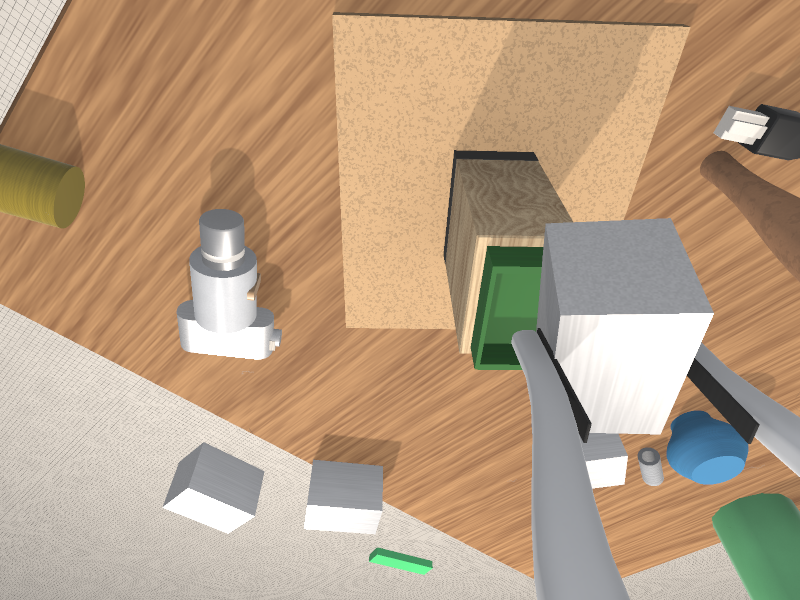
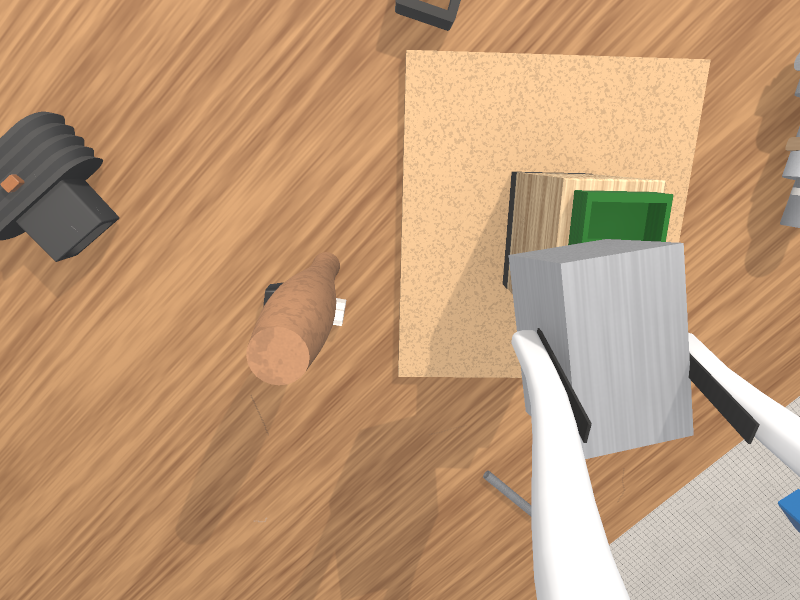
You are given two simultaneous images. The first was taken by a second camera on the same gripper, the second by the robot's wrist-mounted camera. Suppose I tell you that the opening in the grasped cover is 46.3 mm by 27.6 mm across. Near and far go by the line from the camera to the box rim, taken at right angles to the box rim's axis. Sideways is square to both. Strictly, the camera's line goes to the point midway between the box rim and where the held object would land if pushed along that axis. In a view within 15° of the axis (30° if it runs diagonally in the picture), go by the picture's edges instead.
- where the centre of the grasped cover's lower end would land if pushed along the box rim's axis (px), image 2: (559, 321)
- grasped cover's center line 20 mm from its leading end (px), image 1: (605, 337)
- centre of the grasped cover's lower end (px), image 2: (565, 326)
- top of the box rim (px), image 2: (620, 266)
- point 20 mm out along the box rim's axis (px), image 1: (536, 365)
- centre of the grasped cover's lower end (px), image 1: (593, 287)
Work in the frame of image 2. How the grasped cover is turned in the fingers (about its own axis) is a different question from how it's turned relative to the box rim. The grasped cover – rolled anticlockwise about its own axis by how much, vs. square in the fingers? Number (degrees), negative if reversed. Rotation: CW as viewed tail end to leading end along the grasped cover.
+10
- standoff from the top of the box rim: 5.0 mm
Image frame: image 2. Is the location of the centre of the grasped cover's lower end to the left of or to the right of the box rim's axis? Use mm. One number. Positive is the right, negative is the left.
-17.9
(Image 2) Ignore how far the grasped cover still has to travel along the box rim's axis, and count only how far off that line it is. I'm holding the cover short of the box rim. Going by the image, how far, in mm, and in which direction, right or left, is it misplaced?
17.9 mm, left
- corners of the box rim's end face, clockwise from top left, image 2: (588, 192), (673, 194), (650, 333), (571, 332)
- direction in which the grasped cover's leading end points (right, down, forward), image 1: [0.10, -0.71, 0.70]
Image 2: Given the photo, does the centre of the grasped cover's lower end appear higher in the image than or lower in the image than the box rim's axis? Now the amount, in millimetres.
18.4 mm lower
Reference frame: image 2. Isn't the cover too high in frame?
No
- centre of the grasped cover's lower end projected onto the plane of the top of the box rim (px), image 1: (588, 278)
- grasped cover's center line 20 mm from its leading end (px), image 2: (598, 340)
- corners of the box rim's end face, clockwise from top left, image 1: (492, 266), (578, 267), (547, 370), (474, 369)
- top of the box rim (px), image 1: (522, 322)
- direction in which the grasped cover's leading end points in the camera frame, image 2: [-0.15, -0.15, 0.98]
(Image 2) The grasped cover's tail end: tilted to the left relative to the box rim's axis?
no
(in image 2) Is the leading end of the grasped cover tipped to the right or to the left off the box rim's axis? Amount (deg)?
7° left
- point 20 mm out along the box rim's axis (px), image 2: (652, 280)
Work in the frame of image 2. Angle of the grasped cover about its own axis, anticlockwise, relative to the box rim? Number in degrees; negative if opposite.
+9
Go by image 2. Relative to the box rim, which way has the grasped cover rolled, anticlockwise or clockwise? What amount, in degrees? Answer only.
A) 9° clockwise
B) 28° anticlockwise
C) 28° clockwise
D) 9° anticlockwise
D
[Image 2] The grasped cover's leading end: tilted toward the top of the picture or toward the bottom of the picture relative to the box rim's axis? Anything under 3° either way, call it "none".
down
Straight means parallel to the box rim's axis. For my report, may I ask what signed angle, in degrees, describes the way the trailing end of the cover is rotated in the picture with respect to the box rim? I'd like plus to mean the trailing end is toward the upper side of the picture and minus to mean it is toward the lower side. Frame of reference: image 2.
+7°
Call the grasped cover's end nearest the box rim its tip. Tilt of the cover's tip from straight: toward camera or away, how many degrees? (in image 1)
Toward, 3°
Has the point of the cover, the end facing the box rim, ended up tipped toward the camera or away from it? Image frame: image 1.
Toward the camera
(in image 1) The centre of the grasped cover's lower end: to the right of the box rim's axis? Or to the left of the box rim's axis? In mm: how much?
24.4 mm right
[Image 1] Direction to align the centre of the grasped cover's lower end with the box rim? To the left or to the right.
left
